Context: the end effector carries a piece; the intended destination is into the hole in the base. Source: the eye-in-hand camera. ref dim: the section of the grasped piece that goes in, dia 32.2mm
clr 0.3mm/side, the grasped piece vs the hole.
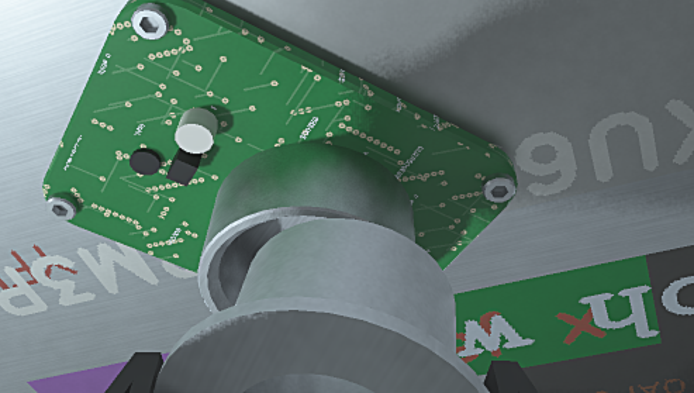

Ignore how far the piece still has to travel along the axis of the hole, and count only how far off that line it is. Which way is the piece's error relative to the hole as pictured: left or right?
Right

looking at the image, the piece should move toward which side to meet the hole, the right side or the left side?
the left side

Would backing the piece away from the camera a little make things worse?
No

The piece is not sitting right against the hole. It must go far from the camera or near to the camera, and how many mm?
Far from the camera, by 13.8 mm.

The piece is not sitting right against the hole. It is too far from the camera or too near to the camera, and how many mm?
Too near to the camera, by 13.8 mm.

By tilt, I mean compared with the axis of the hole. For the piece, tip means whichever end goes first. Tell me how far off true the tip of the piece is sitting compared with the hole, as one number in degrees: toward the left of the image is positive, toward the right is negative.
-7°

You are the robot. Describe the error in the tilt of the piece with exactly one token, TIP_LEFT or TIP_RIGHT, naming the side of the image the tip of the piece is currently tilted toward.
TIP_RIGHT

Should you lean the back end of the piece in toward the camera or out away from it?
away

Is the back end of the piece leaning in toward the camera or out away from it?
toward
